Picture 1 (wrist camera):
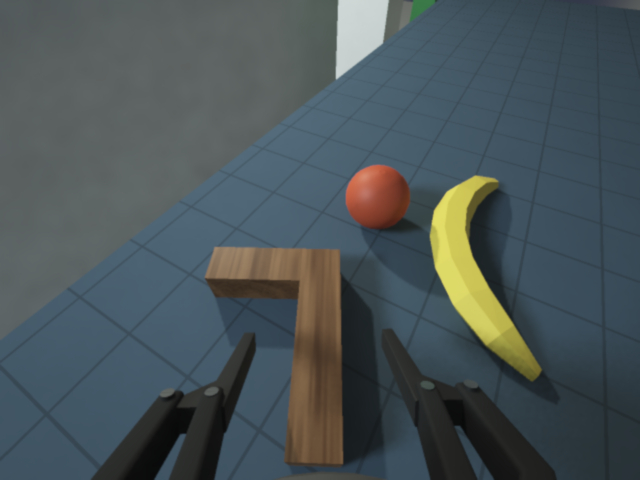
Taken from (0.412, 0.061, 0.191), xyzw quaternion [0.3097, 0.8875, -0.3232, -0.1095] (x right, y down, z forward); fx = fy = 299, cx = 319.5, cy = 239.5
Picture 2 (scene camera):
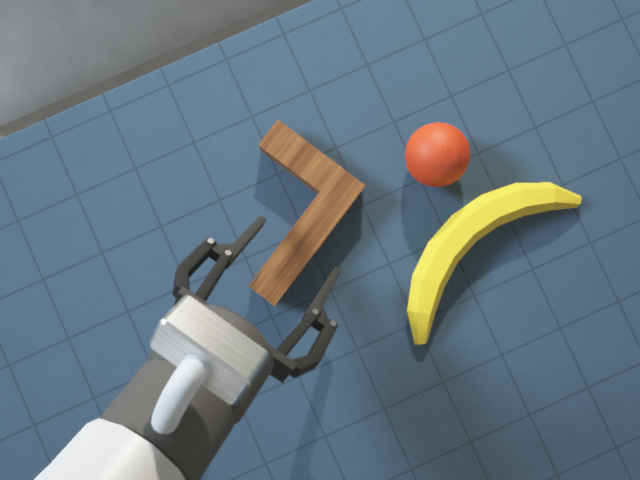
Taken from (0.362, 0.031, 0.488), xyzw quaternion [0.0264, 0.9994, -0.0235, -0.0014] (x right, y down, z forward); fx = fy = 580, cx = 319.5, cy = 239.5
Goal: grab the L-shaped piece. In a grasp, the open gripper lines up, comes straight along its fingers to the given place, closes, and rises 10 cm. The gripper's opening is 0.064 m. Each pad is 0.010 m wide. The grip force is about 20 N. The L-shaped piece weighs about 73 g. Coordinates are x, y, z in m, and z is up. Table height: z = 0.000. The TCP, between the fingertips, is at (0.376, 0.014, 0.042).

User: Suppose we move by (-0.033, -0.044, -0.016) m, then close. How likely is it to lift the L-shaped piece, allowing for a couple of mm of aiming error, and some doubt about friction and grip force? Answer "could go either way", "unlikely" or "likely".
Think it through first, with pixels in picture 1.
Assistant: Open fingertips: (268, 269) and (364, 266)
Their height above the table: 0.026 m
Way in: a finger hits the L-shaped piece at (260, 278).
Answer: unlikely

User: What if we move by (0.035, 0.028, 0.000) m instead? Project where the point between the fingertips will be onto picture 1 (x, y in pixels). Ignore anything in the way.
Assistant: (295, 443)

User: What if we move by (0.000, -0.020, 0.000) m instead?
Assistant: (295, 311)

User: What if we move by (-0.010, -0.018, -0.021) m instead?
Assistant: (313, 321)

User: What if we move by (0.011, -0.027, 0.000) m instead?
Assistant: (271, 314)

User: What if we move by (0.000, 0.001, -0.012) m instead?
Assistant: (319, 349)
